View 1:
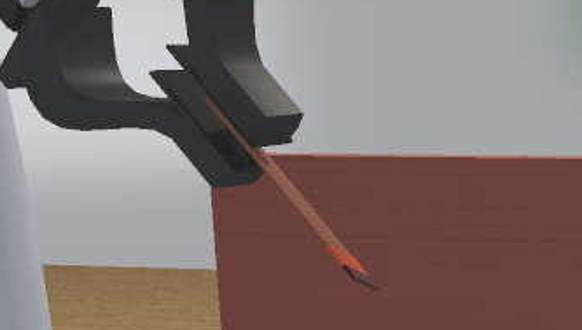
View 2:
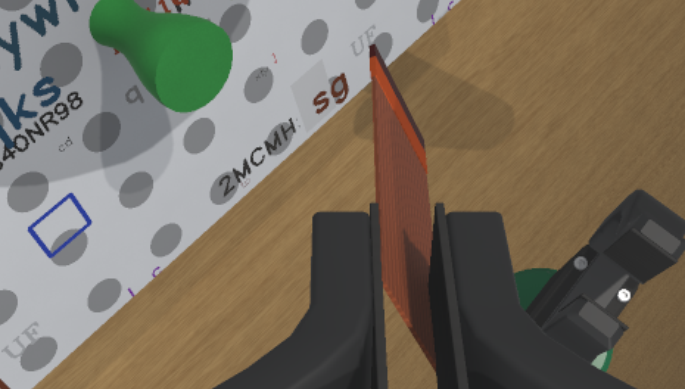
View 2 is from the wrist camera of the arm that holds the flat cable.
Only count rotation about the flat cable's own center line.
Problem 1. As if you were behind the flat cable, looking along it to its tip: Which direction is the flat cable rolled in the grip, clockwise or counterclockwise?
Counterclockwise
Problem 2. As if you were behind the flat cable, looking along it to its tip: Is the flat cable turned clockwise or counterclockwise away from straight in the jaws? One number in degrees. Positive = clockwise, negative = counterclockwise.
-26
